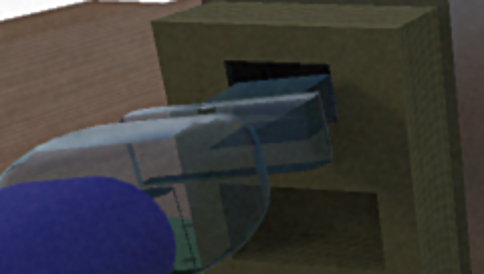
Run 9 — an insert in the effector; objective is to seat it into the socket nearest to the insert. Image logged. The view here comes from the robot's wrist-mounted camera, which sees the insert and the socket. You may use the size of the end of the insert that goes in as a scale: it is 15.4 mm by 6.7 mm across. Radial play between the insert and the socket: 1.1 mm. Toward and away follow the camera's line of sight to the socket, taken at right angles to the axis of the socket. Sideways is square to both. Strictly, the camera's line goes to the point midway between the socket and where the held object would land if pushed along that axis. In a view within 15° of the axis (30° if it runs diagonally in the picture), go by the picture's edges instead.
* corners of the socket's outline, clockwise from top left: (228, 64), (326, 67), (333, 119), (237, 115)
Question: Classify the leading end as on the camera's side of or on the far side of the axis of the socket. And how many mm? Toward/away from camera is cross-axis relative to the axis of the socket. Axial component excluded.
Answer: camera's side, 3.0 mm
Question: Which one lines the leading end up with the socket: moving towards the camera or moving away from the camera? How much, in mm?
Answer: away, 3.0 mm
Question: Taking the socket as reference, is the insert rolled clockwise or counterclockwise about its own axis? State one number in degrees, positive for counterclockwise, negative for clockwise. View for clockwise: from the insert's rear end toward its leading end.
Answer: 5.5
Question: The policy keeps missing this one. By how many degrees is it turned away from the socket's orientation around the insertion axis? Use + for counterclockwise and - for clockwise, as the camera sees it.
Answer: 5.5°
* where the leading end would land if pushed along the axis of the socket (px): (299, 92)
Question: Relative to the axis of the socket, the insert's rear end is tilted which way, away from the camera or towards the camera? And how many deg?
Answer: towards, 9.9°
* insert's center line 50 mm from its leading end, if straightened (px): (73, 216)
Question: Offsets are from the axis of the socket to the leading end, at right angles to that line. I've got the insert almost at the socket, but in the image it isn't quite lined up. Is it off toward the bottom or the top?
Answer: bottom
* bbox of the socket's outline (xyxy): [228, 64, 333, 119]
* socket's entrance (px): (280, 91)
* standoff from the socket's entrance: 3.2 mm
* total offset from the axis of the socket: 3.4 mm
